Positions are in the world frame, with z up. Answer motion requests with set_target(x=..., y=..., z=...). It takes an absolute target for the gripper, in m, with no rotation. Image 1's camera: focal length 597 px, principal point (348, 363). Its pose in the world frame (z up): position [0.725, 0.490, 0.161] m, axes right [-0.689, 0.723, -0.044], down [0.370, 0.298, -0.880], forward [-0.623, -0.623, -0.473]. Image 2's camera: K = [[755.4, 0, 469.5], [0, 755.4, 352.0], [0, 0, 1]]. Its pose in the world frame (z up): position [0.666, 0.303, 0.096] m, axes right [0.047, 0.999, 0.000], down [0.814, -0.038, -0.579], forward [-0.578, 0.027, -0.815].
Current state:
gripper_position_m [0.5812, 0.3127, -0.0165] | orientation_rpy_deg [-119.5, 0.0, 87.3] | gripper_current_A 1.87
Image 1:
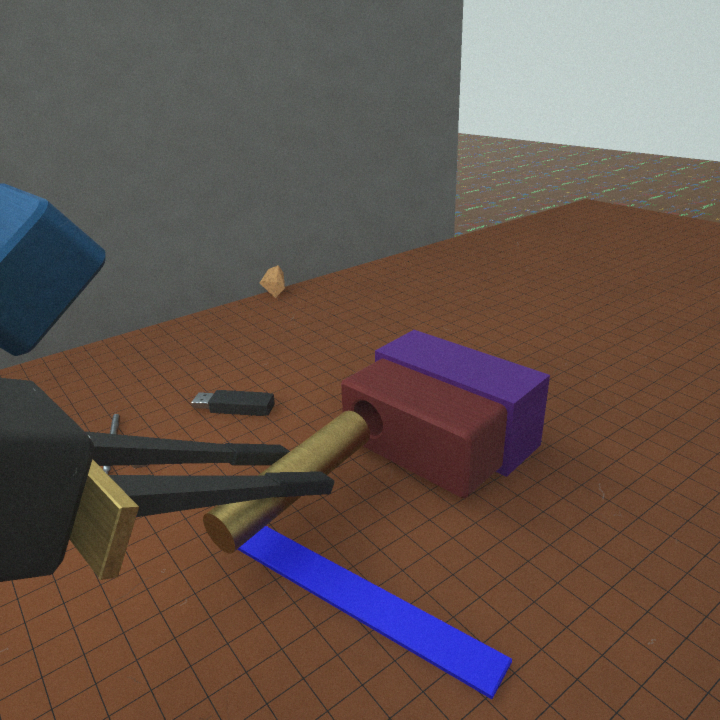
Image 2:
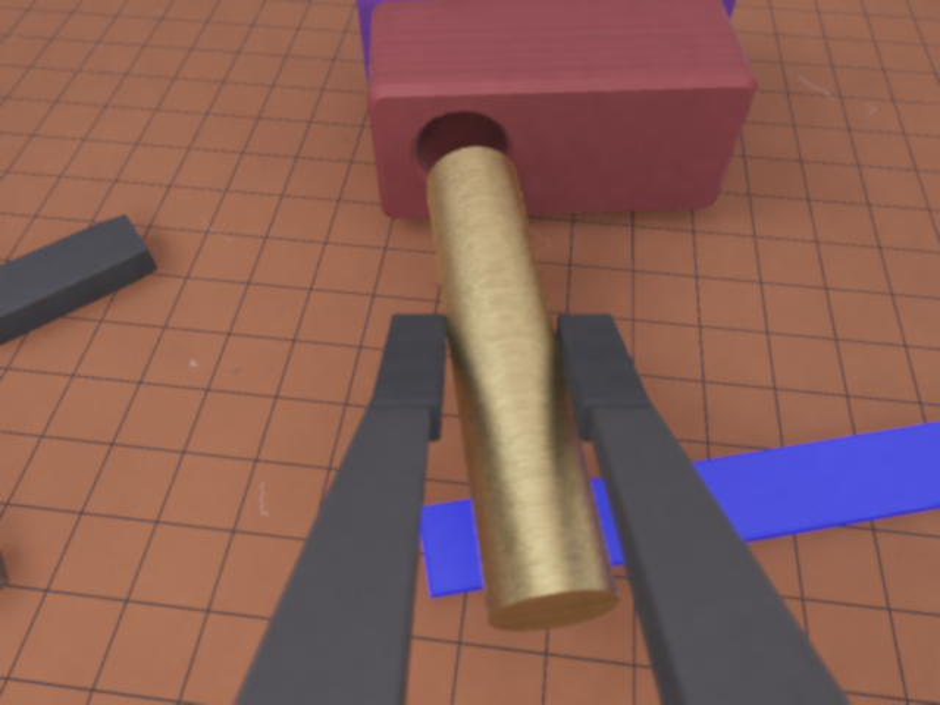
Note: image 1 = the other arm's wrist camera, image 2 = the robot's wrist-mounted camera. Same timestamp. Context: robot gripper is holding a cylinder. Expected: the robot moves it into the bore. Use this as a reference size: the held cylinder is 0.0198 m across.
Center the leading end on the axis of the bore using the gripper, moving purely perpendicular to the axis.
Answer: set_target(x=0.5812, y=0.3109, z=-0.0177)
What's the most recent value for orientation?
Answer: [-119.5, 0.0, 87.3]
